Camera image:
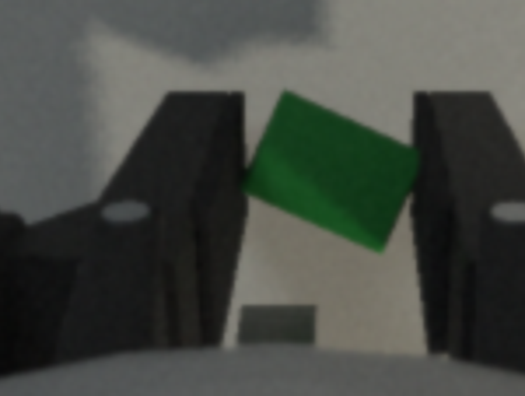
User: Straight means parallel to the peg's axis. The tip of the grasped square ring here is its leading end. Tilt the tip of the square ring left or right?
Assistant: Right

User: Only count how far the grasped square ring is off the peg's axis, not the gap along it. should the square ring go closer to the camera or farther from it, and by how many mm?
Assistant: closer to the camera, 5.0 mm

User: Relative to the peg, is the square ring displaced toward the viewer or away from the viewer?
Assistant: Away from the viewer

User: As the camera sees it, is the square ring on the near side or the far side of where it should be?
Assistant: the far side

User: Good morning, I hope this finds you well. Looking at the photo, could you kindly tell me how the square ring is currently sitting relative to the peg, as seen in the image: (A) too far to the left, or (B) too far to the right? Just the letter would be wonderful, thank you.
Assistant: B

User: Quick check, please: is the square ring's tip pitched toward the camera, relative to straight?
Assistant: Yes
